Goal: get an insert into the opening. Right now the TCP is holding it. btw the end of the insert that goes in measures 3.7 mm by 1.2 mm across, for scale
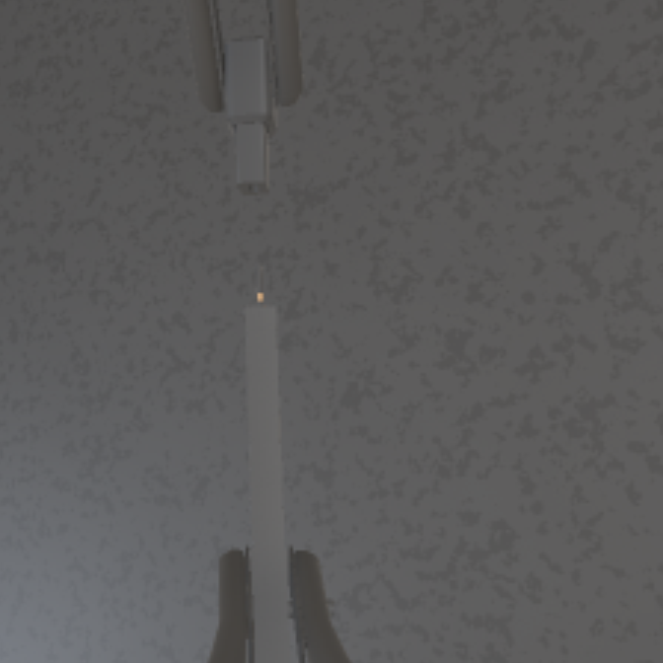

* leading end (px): (259, 266)
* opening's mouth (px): (253, 188)
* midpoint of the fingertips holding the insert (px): (268, 557)
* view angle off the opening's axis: 74°
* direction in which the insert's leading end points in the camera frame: [-0.02, -0.97, 0.23]
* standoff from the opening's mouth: 12 mm
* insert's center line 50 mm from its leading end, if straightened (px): (267, 552)
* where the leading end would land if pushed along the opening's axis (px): (257, 197)
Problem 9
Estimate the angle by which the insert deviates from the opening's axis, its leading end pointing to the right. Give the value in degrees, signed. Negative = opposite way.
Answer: 0
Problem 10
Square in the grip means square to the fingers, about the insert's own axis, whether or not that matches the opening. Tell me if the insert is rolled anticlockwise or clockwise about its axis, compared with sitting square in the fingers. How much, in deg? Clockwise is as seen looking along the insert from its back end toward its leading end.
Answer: Can't tell exactly from this view: somewhere between 4° clockwise and 60° anticlockwise. I'd look again from closer, or from another side.
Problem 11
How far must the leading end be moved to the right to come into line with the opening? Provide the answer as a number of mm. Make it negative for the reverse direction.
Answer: -1
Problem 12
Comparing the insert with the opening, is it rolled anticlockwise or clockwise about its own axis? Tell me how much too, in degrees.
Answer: Hard to tell from this view: probably between 53° clockwise and 12° anticlockwise. I'd look again from closer, or from another side.
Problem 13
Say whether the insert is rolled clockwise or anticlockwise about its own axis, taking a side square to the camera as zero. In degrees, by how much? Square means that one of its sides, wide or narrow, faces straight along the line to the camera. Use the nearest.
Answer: Can't tell exactly from this view: somewhere between 16° clockwise and 48° anticlockwise. A closer look or another angle would help.
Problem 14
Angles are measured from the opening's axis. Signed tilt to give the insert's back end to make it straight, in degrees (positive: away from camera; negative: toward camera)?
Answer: +12°
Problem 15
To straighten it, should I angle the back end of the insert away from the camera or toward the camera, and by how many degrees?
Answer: Away from the camera, 12 degrees
